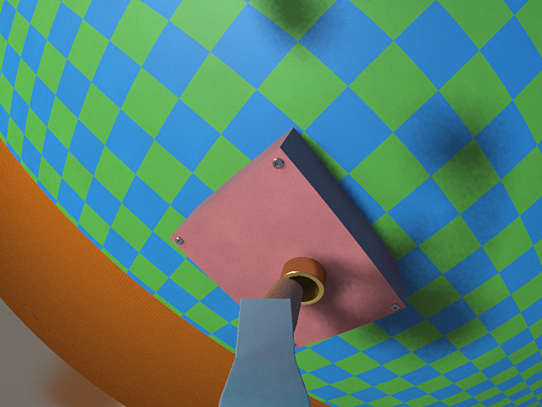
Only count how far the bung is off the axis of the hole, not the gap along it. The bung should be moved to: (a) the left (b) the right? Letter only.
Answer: b

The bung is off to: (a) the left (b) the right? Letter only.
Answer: a

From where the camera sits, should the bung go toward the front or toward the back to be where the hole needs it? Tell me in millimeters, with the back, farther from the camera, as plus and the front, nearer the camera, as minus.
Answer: +8.6 mm

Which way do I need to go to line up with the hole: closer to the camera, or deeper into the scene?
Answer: Deeper into the scene.

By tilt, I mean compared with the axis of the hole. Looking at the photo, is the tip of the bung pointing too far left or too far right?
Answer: It's pointing too far right.
